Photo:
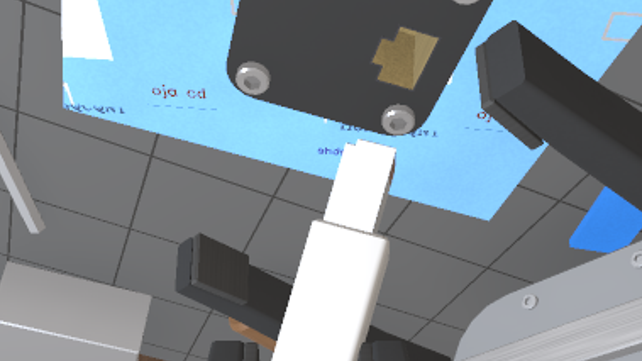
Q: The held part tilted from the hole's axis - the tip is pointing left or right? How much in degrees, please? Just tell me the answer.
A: right, 12°
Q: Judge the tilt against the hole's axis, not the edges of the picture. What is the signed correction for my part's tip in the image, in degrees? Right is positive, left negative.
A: -12°
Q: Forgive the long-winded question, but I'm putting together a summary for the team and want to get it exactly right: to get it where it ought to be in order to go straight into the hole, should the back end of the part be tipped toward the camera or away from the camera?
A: Toward
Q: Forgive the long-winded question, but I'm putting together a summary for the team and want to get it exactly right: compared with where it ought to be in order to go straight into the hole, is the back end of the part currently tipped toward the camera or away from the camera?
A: Away
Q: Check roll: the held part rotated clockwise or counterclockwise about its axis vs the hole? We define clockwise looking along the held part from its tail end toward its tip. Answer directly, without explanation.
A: counterclockwise
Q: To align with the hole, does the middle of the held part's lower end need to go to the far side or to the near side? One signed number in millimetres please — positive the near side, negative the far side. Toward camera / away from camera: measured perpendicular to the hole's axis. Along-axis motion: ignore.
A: +2.9
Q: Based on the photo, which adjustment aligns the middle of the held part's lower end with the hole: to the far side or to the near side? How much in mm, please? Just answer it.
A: near side, 2.9 mm
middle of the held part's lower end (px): (377, 154)
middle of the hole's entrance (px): (406, 59)
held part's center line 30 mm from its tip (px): (328, 321)
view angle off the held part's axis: 71°
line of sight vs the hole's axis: 40°
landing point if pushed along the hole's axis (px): (383, 71)
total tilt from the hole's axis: 27°
